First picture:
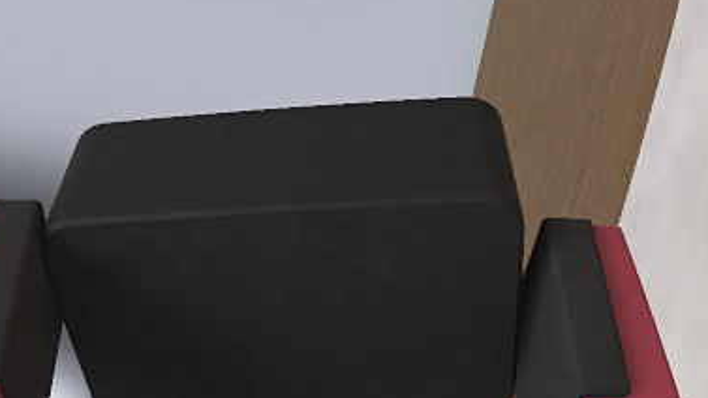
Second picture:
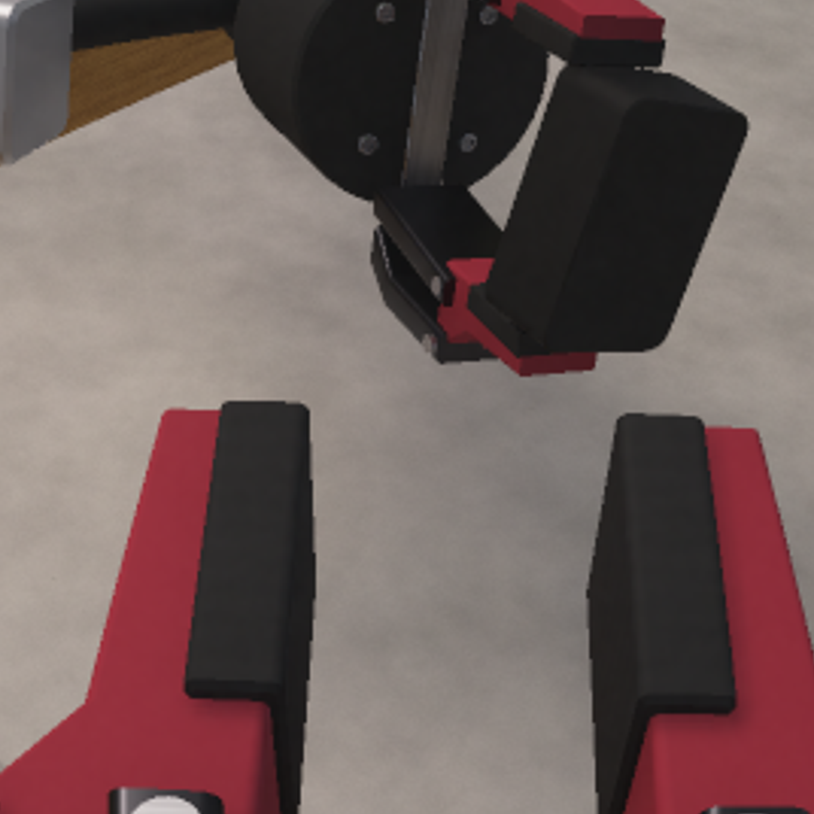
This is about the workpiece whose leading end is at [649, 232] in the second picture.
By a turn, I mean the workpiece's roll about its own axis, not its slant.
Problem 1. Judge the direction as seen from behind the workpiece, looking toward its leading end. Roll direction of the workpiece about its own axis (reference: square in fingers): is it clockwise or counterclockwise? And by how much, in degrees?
counterclockwise, 9°
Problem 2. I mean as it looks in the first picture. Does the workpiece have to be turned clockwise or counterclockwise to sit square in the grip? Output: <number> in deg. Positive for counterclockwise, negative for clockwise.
-9
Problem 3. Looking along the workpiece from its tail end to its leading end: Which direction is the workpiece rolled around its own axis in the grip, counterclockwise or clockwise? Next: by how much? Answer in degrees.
counterclockwise, 9°
